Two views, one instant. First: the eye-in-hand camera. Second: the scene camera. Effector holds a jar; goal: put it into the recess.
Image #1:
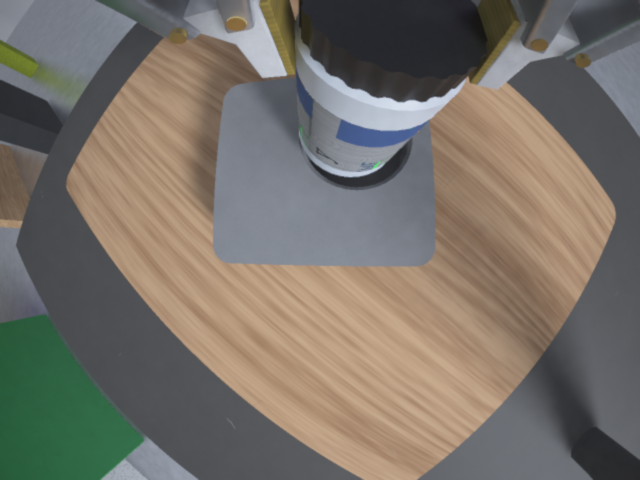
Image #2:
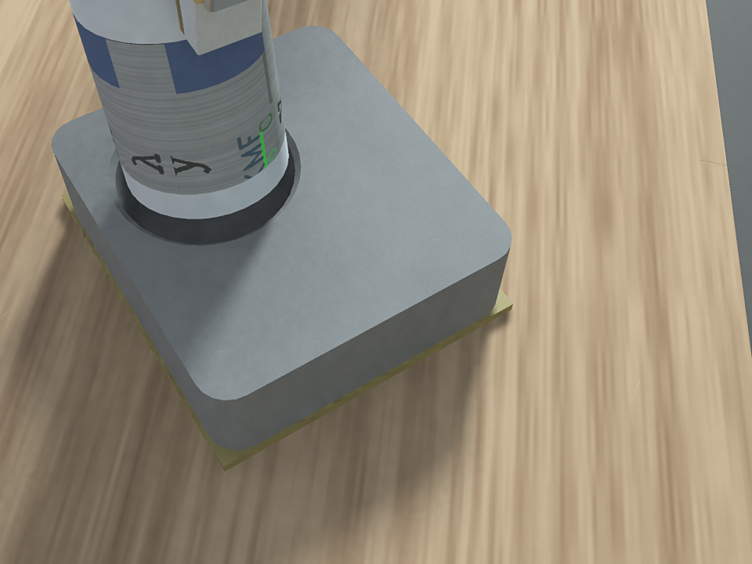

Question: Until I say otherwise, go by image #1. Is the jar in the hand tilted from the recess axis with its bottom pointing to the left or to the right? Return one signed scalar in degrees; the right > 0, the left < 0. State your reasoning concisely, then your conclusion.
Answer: Bottom at (348, 130)
50 mm back along its center line: (367, 81)
If it were straight, that would be at (346, 80)
The difference has a component of 20.8 px to the right
At about 2.7 px/mm, that's 20.8 / 2.7 = 7.7 mm
Its tail end leans asin(7.7 / 50) = 9° that way, so its bottom points to the left
So: -9
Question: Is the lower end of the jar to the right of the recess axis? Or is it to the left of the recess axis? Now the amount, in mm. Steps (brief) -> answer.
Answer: Bottom at (348, 130), recess at (355, 134)
Gap along the axis ≈ 5.2 mm
Pushed straight in, it lands at (348, 134)
Its miss has a component of 7.4 px to the left
Scale that way ≈ 1.82 px/mm
Offset = 7.4 / 1.82 = 4.1 mm
So: 4.1 mm left
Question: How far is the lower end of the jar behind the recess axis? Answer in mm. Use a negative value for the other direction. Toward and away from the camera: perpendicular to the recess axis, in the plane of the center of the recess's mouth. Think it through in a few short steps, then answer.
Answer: Image #1: bottom at (348, 130), recess at (355, 134)
Image #2: bottom at (208, 166), recess at (205, 168)
Let g be the gap along the axis, d the offset away from image #1's camera, and s the offset to the right in image #1
s ≈ -4.1 mm
In image #1 it looks 2.0 mm out along the axis: 0.38 g + 0.93 d + 0.03 s = 2.0
In image #2 it looks 0.5 mm out along the axis: 0.66 g - 0.24 d + 0.71 s = 0.5
Solving: g = 5.2 mm, d = 0.1 mm
So: 0.1
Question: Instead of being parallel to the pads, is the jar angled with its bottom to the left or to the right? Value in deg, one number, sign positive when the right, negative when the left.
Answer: -9
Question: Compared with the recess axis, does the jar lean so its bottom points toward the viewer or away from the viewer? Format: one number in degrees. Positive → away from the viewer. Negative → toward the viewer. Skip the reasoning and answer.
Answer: 0
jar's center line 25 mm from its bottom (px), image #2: (194, 104)
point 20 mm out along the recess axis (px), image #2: (198, 126)
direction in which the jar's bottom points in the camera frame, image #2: [0.04, 0.66, 0.75]
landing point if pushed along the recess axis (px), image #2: (210, 176)
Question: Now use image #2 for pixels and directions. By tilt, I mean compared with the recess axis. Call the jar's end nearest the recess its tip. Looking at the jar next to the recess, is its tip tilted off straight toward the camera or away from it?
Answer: Its tip is tilted off toward the camera.
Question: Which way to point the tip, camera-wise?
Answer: Away from the camera.
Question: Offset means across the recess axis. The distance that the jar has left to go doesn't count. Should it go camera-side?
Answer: No.
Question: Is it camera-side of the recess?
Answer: Yes.
